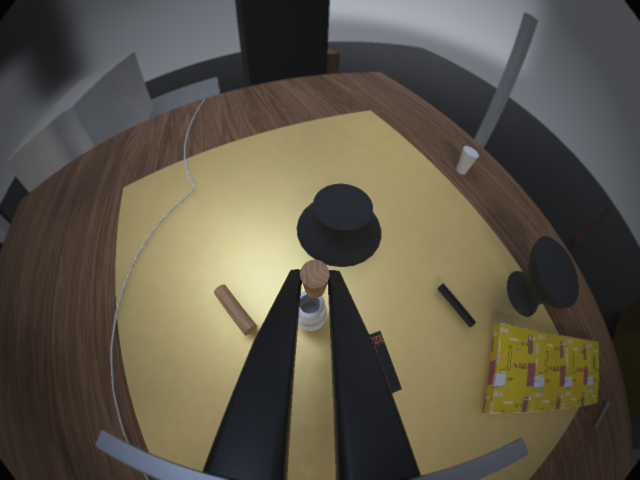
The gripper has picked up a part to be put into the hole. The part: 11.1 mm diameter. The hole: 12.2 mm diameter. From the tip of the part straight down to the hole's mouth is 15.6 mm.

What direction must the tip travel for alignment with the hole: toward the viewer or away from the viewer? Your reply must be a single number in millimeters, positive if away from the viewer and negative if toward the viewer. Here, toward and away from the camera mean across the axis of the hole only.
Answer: -4.0

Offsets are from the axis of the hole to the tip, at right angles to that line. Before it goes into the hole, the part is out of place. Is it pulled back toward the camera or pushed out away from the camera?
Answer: Pushed out

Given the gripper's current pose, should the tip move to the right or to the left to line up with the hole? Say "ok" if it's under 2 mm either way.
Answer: left

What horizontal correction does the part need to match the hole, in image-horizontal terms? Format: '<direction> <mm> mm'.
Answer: left 3.0 mm

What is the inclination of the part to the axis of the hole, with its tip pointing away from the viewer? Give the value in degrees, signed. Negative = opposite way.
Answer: 13

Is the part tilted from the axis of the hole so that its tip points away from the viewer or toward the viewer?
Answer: away

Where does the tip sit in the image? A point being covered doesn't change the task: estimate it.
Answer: x=315, y=287

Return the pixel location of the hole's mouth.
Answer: x=309, y=303

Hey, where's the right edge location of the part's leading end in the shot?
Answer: x=325, y=287

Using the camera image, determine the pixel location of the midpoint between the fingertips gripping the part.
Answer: x=315, y=273

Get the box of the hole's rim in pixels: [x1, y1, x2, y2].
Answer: [299, 294, 320, 313]

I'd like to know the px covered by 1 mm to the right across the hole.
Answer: 1.7

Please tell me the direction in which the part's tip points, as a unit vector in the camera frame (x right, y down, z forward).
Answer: [-0.02, 0.33, 0.94]

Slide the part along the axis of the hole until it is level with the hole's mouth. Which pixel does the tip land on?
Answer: x=314, y=297

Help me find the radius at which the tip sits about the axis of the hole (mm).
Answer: 5.0

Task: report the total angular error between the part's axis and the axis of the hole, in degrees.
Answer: 13
